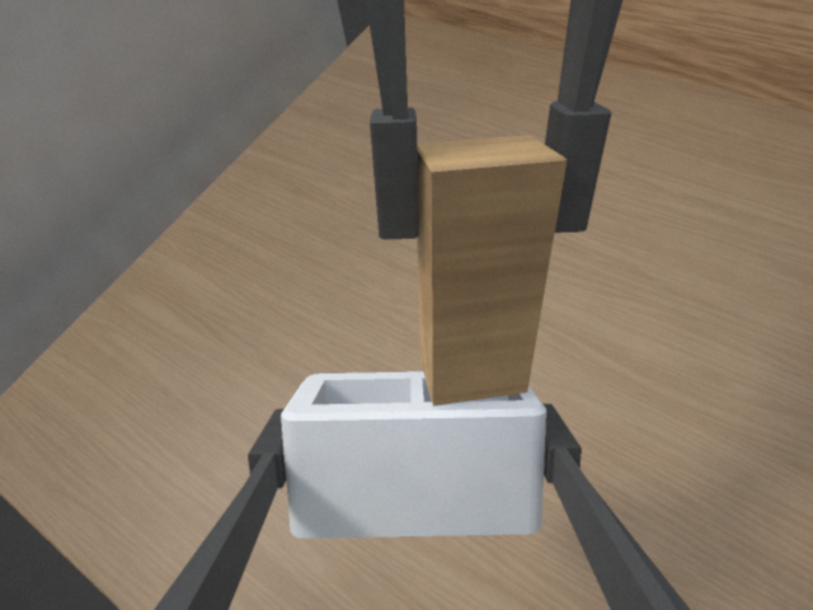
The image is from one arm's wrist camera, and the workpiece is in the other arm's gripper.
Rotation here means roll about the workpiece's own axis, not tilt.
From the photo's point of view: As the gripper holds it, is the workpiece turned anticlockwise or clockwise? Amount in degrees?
8 degrees anticlockwise

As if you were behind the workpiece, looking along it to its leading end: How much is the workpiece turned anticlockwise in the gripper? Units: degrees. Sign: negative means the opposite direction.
8

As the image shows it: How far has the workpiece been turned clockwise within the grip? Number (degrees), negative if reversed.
-8

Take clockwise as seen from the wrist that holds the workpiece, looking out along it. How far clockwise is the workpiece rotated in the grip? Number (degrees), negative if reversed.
-8
